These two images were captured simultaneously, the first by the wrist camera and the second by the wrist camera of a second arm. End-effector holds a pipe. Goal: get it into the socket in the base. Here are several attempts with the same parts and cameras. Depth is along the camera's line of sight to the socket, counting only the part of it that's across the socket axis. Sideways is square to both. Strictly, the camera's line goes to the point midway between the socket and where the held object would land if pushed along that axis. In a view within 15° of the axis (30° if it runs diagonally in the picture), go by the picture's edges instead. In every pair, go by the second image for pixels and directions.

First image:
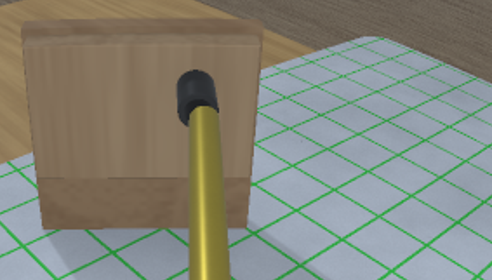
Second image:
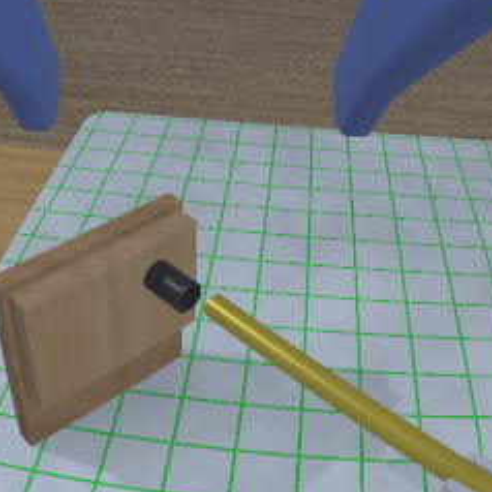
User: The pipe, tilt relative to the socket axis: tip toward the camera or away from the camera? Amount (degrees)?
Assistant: away, 2°
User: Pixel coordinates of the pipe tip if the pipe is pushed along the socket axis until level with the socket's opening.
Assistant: (192, 290)

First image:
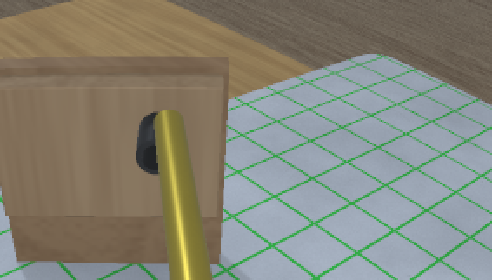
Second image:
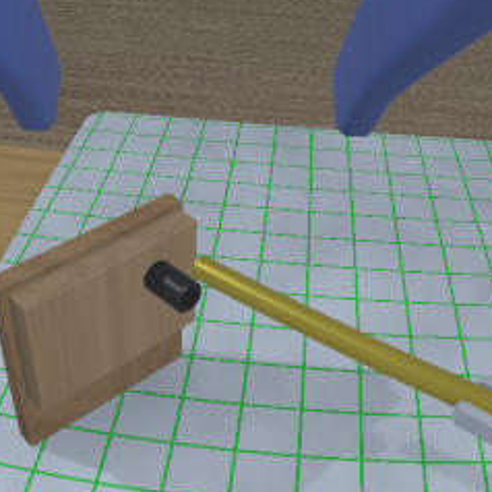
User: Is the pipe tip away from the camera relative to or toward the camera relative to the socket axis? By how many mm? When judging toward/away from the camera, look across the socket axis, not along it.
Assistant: toward, 7.0 mm
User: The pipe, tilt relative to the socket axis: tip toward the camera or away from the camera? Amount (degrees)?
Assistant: toward, 2°
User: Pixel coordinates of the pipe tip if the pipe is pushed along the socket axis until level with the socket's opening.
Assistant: (198, 265)

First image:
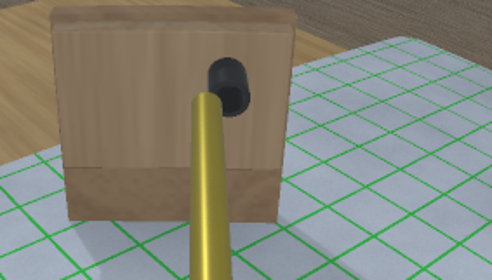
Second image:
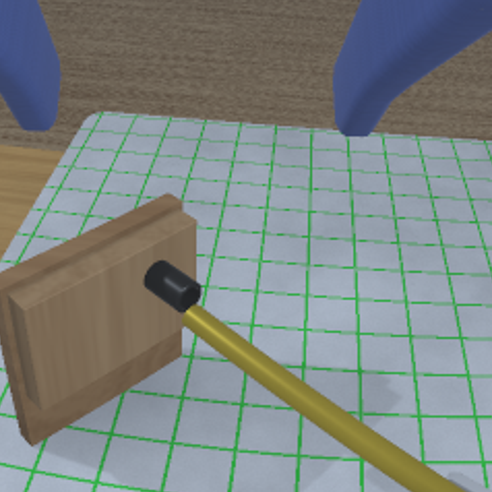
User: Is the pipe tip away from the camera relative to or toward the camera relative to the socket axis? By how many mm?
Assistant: toward, 5.5 mm
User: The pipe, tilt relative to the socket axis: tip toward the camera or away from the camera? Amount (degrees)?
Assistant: toward, 2°
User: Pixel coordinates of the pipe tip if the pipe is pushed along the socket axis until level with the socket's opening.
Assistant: (174, 303)
